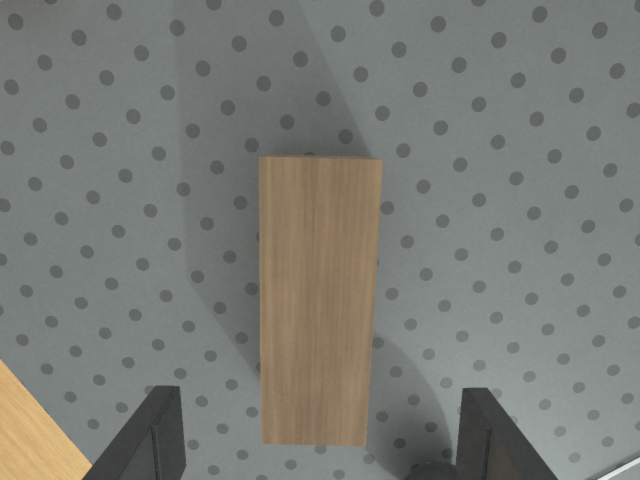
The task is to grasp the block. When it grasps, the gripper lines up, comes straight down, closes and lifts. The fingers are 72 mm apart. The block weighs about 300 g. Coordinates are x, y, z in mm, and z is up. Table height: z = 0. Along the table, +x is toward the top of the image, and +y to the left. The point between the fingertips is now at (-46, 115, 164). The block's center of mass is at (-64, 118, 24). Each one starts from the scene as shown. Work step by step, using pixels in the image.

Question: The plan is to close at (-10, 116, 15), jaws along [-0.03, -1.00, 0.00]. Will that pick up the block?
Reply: Open fingertips: (260, 205) and (381, 208)
Their height above the table: 15 mm
Way in: clear.
The fingers overlap it by 32 mm from their tips.
Width at the pads: 62 mm
Once gripped, the pads press on it head-on.
Weight: about 300 g
Center of mass: (317, 297), 55 mm horizontally from the middle of where it's gripped
The pads can hold that.
Answer: Yes

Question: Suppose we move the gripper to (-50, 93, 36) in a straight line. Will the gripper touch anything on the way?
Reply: Path of the gripper's tip: (320, 427) to (361, 281)
Height above the table: 164 mm to 36 mm
After 120 mm, a finger hits the block at (291, 307).
Answer: Yes.
